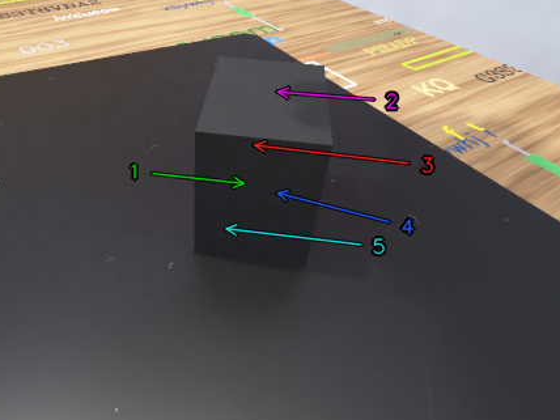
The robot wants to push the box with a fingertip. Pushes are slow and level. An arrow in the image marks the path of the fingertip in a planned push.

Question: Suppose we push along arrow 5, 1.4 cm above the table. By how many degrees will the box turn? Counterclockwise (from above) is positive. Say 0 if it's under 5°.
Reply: -26
